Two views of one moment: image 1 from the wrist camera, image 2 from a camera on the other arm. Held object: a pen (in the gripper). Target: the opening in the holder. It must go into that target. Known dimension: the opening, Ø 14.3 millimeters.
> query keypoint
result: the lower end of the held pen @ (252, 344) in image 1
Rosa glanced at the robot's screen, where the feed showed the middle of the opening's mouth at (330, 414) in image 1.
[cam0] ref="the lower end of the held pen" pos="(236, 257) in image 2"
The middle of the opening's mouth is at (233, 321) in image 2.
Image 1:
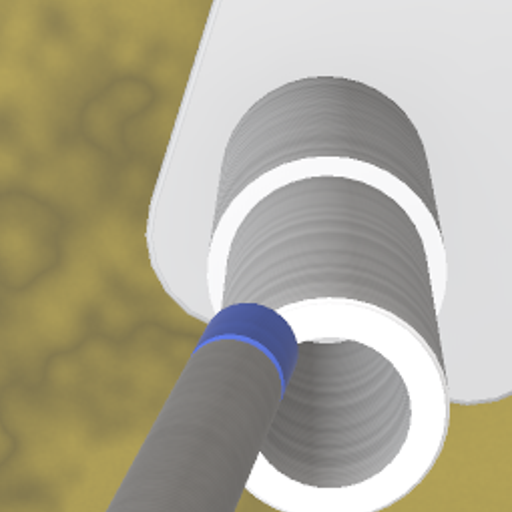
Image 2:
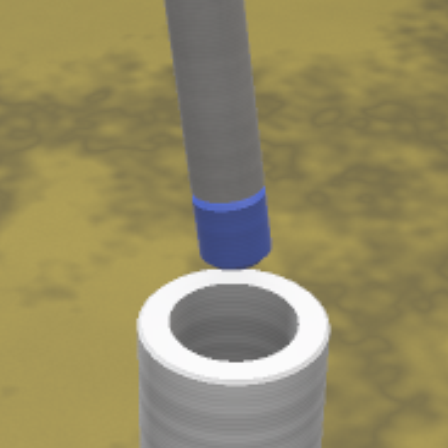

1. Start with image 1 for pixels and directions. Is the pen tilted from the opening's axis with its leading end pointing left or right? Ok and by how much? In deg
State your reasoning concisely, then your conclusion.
Leading end at (252, 344)
30 mm back along its center line: (176, 502)
If it were straight, that would be at (241, 492)
The difference has a component of 65.4 px left
At about 13.91 px/mm, that's 65.4 / 13.91 = 4.7 mm
Its rear end leans asin(4.7 / 30) = 9° that way, so its leading end points right
=> right, 9°

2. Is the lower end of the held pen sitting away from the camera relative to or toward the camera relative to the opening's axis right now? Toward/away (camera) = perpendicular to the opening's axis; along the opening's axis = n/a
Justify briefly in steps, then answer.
Image 1: leading end at (252, 344), opening at (330, 414)
Image 2: leading end at (236, 257), opening at (233, 321)
Let g be the gap along the axis, d the offset away from image 1's camera, and s the offset to the right in image 1
s ≈ -6.8 mm
In image 1 it looks -6.1 mm out along the axis: 0.38 g + 0.92 d + 0.05 s = -6.1
In image 2 it looks 7.3 mm out along the axis: 0.8 g - 0.42 d - 0.42 s = 7.3
Solving: g = 1.9 mm, d = -7.0 mm
=> toward

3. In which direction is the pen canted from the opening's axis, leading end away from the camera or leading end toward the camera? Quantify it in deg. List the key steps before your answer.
Leading end at (252, 344)
30 mm back along its center line: (176, 502)
If it were straight, that would be at (241, 492)
The difference has a component of 13.1 px away from the camera
At about 12.62 px/mm, that's 13.1 / 12.62 = 1.0 mm
Its rear end leans asin(1.0 / 30) = 2° that way, so its leading end points toward the camera
=> toward, 2°
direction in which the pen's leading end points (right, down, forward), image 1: [0.16, -0.51, 0.85]
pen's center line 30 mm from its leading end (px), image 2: (204, 4)
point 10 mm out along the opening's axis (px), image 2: (236, 245)
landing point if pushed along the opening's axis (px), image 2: (236, 269)
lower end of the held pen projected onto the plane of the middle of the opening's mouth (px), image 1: (253, 336)

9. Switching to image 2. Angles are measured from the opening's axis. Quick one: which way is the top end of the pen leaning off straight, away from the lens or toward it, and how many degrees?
Away from the lens, 5°

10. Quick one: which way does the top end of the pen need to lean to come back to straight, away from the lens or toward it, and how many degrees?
Toward the lens, 5°

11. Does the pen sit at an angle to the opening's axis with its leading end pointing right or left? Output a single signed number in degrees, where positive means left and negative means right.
-8
